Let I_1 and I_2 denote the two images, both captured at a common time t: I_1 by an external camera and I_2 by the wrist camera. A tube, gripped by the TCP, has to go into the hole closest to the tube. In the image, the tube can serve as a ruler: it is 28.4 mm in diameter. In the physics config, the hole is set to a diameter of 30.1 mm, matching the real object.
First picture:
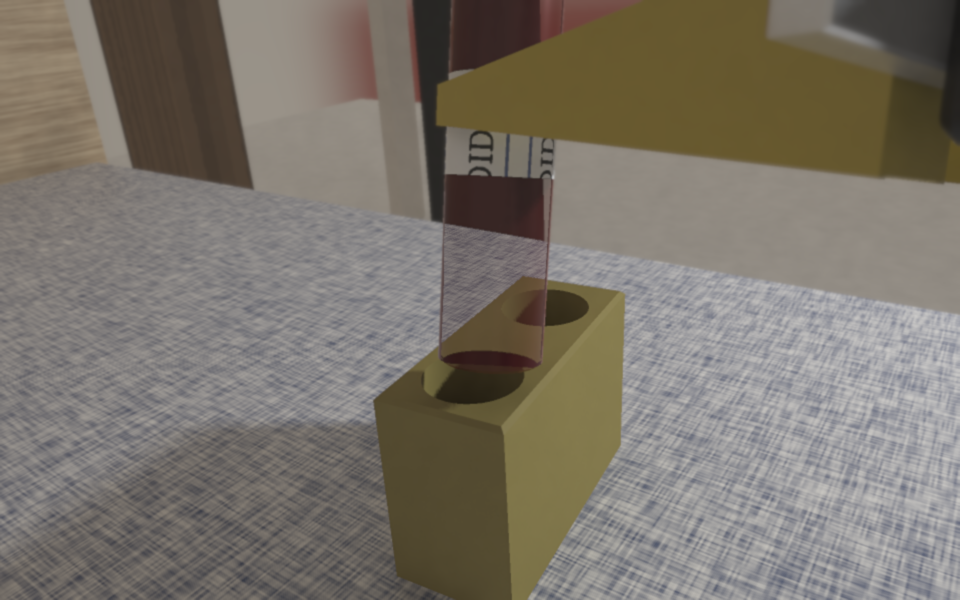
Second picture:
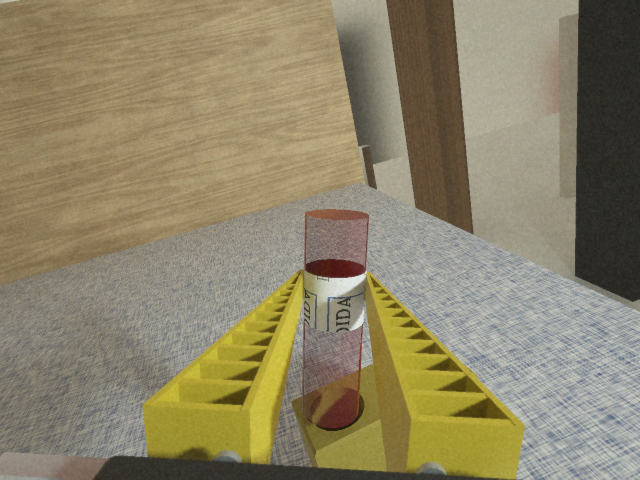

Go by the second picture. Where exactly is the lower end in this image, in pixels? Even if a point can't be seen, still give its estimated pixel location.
(330, 409)
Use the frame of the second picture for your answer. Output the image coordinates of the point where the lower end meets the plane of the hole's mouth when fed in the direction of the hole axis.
(334, 424)
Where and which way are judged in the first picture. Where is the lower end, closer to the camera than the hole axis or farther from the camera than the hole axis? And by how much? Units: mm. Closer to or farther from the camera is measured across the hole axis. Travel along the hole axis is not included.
9 mm closer
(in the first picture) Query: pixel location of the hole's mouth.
(472, 376)
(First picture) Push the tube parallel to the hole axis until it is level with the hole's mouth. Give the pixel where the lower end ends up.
(491, 392)
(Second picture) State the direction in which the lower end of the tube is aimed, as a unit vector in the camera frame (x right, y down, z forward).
[-0.02, 0.97, 0.23]
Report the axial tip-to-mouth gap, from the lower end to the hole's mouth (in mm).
10
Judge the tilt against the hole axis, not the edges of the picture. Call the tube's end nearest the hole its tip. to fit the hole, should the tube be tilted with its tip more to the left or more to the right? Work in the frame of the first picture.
right
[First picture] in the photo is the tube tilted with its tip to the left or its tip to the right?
left
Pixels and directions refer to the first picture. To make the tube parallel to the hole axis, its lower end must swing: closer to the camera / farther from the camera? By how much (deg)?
15 deg farther
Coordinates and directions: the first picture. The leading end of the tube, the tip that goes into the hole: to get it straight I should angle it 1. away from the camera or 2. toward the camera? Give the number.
1
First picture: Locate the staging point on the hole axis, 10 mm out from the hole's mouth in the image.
(470, 345)
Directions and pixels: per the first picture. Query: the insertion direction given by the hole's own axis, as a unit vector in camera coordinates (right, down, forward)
[0.05, 0.91, 0.41]
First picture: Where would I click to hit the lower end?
(490, 361)
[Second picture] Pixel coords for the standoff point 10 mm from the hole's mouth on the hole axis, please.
(332, 393)
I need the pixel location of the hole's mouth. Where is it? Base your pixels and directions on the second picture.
(336, 407)
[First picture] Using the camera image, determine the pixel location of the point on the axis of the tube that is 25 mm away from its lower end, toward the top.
(494, 270)
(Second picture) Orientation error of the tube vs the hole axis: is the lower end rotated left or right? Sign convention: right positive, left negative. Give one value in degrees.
-15
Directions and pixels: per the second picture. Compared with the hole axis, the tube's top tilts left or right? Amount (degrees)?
15 deg right
